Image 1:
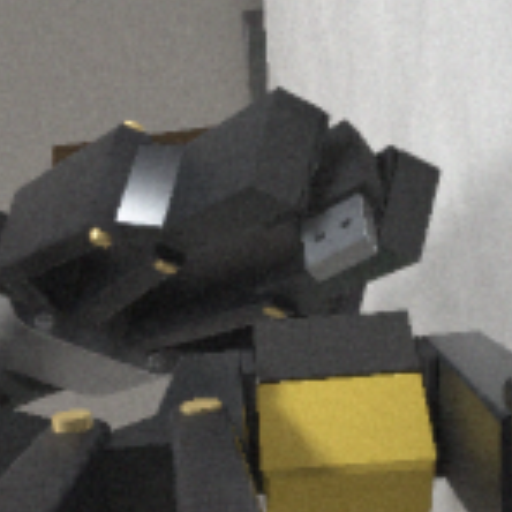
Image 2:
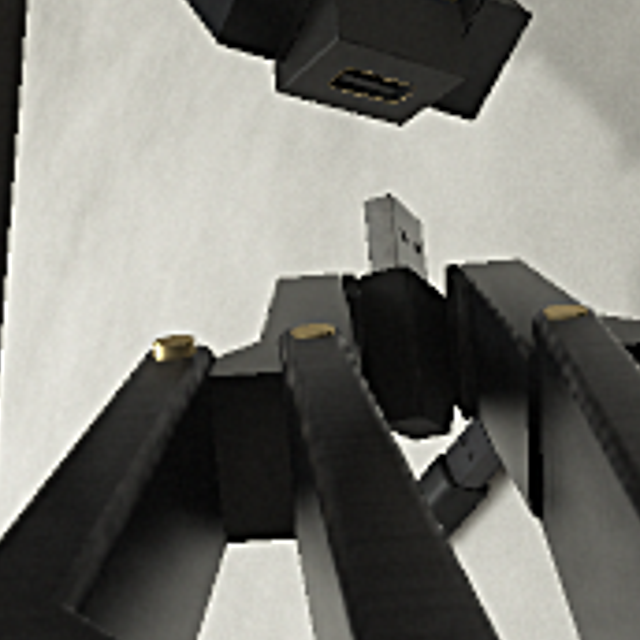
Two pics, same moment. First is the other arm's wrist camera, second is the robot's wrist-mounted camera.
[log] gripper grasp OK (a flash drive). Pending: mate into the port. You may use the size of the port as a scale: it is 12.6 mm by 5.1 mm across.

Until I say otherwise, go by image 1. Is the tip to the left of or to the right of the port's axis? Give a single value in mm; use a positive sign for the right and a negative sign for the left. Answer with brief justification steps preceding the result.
Tip at [342, 260], port at [331, 351]
Gap along the axis ≈ 18.7 mm
Pushed straight in, it lands at [353, 336]
Its miss has a component of 23.4 px to the right
Scale that way ≈ 6.26 px/mm
Offset = 23.4 / 6.26 = 3.7 mm
Answer: 3.7
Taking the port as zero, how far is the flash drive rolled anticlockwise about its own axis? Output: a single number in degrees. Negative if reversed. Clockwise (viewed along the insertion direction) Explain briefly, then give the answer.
Across its tip, its midline runs from [312, 275] to [373, 244]
Matched to the port, that would run from [307, 263] to [377, 257]
So it's rolled about 30° clockwise
Answer: -30
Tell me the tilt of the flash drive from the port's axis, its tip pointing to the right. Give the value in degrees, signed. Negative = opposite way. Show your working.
Tip at [342, 260]
30 mm back along its center line: [328, 156]
If it were straight, that would be at [328, 156]
The difference has a component of 0.0 px to the right
At about 5.32 px/mm, that's 0.0 / 5.32 = 0.0 mm
Its back end leans asin(0.0 / 30) = 0° that way
Answer: 0
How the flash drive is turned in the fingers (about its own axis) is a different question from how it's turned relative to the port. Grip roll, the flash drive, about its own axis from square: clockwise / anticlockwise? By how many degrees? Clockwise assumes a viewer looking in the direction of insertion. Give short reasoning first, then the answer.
Across its tip, its midline runs from [312, 275] to [373, 244]
Square in the fingers, that would run from [322, 283] to [362, 236]
So it's rolled about 26° anticlockwise
Answer: anticlockwise, 26°
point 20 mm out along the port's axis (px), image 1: [321, 269]
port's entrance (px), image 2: [372, 86]
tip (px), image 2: [392, 211]
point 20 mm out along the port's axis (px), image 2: [386, 207]
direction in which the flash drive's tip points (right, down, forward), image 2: [-0.08, -0.95, 0.30]
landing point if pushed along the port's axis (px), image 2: [380, 100]
